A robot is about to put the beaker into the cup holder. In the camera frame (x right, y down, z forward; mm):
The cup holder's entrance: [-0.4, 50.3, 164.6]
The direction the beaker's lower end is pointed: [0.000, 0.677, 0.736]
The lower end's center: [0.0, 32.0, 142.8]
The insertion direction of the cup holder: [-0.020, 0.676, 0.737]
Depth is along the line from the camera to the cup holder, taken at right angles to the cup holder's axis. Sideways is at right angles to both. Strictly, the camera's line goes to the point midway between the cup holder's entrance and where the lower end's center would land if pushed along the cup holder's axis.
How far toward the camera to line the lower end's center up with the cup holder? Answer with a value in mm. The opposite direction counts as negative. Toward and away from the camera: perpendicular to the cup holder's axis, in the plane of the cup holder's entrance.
-1.3
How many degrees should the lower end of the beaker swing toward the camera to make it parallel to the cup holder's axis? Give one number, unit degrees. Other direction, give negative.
0
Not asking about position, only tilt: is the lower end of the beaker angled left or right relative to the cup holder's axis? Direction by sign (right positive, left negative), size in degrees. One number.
1
